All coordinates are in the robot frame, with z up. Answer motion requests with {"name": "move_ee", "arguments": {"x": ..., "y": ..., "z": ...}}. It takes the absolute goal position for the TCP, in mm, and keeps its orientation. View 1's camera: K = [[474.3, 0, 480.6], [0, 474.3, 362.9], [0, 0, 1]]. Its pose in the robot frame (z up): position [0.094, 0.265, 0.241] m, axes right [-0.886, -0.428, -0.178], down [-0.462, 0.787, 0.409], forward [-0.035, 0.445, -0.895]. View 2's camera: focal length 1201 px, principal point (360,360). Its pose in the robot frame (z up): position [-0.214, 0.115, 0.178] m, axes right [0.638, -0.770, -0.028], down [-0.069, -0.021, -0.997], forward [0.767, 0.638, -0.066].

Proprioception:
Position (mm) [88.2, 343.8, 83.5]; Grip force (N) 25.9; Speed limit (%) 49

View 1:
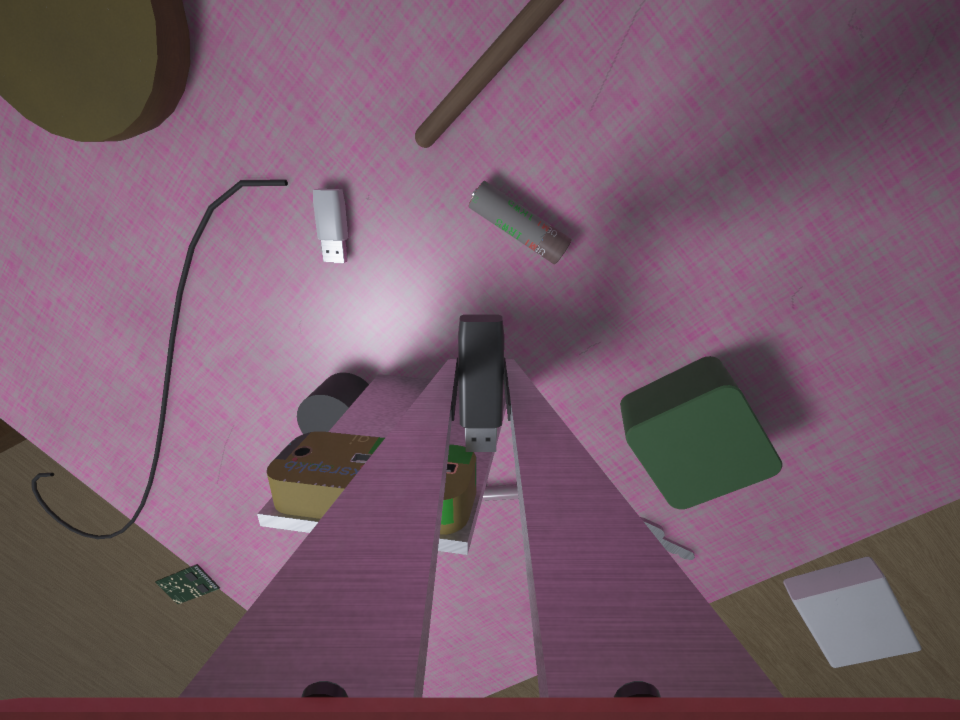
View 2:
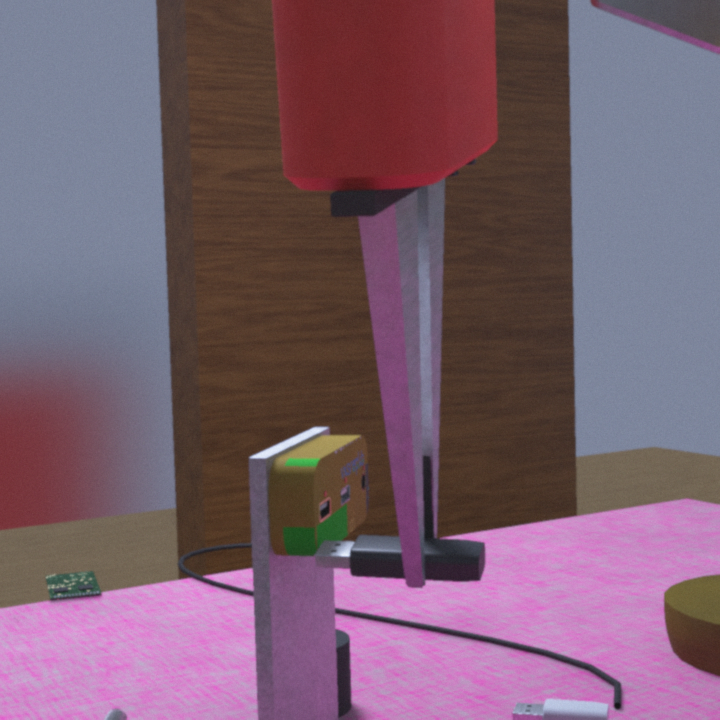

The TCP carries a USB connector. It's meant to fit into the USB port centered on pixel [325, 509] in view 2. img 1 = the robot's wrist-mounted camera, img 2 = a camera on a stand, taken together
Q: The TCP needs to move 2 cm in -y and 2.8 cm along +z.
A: {"name": "move_ee", "arguments": {"x": 88.2, "y": 323.8, "z": 111.5}}
